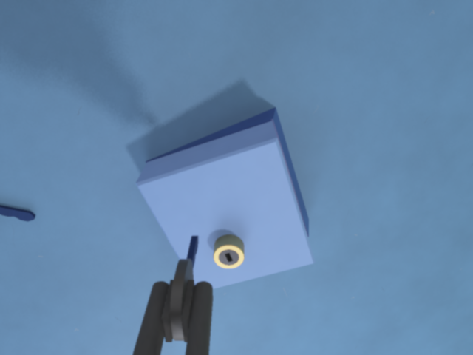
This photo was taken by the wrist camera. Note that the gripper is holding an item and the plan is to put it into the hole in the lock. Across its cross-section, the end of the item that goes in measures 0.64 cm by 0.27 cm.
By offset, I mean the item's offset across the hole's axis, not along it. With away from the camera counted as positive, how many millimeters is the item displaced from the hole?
-34.4 mm

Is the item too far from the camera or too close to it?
Too close to the camera, by 34.4 mm.

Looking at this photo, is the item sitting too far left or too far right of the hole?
It's sitting too far left.

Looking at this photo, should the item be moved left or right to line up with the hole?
It should be moved right.

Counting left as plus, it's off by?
18.0 mm
